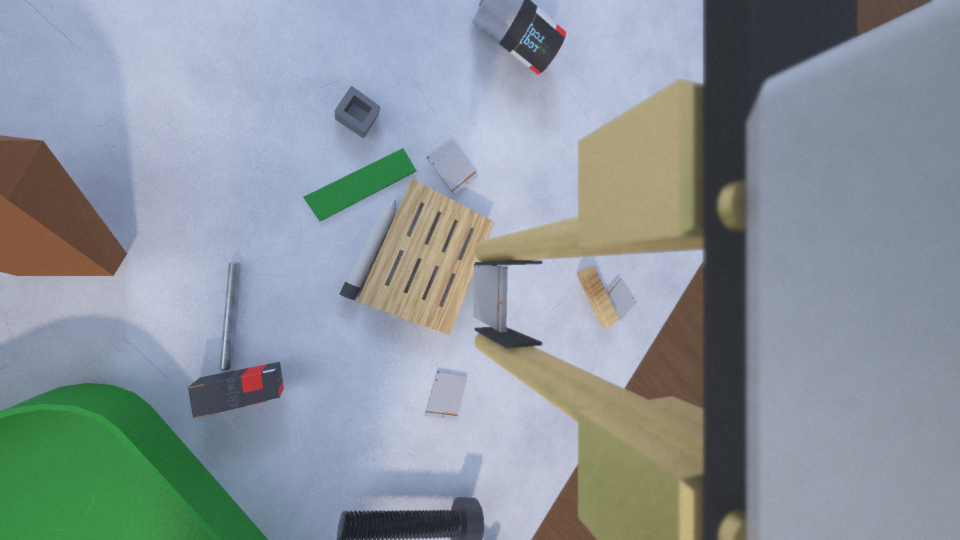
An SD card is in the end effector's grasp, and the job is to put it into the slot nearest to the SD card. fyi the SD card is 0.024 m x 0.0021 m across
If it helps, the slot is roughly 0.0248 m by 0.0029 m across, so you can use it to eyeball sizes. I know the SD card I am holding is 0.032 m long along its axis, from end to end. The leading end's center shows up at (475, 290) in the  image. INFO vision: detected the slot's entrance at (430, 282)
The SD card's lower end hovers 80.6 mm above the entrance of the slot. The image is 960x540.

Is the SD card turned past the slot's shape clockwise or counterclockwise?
counterclockwise

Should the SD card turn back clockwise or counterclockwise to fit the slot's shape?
clockwise

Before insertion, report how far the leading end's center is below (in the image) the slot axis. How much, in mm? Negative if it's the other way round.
-1

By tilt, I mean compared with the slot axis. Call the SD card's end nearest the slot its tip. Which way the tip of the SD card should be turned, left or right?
It should be turned to the left.

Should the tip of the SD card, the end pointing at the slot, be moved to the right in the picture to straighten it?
No
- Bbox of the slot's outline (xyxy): [421, 265, 439, 300]
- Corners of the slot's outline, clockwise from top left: (435, 265), (439, 266), (425, 300), (421, 299)
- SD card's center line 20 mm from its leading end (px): (492, 295)
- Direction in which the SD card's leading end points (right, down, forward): [-0.34, -0.05, 0.94]
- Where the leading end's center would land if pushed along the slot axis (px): (431, 281)
